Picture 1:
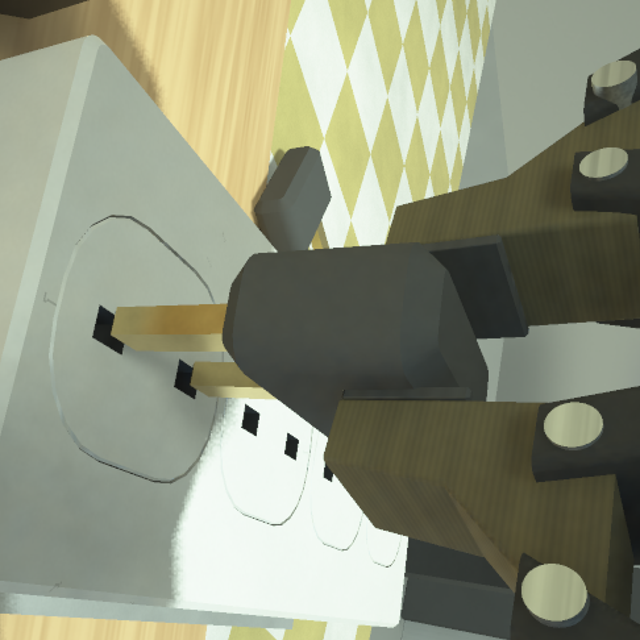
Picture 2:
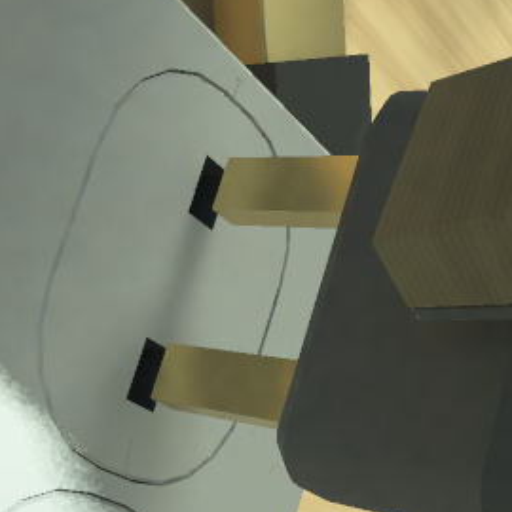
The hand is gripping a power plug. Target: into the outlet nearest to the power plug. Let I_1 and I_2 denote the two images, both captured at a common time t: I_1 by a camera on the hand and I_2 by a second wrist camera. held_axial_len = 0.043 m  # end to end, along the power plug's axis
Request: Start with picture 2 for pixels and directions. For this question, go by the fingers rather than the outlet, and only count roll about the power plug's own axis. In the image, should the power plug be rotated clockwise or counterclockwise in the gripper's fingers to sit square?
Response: clockwise
